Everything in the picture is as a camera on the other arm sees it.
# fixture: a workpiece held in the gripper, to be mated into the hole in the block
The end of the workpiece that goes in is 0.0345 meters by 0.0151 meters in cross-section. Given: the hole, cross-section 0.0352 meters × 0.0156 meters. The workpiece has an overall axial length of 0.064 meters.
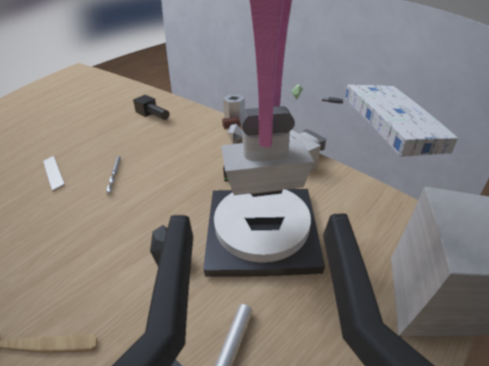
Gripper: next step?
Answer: Turn the workpiece 9 degrees clockwise, as seen from its rear end. Then push it straight in.
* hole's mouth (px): (264, 223)
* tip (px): (265, 189)
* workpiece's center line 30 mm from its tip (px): (266, 155)
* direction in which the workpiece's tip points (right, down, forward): [-0.01, 0.75, 0.66]
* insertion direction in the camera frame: [-0.01, 0.75, 0.66]
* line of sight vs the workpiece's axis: 50 degrees
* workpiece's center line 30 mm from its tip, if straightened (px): (266, 155)
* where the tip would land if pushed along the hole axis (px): (264, 223)
